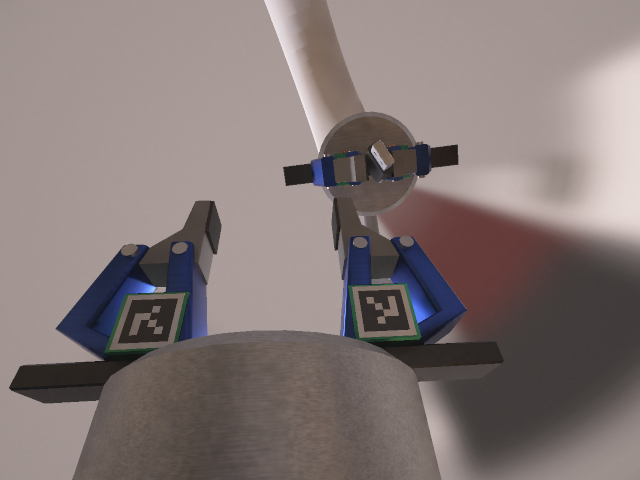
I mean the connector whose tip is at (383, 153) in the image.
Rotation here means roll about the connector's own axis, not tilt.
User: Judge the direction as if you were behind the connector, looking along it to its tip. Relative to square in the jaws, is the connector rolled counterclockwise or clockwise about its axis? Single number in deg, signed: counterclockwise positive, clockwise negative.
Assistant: -27.2

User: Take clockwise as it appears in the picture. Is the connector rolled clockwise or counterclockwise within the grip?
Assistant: counterclockwise

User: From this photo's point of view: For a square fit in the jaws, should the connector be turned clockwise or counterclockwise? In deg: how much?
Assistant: clockwise, 27.2 degrees
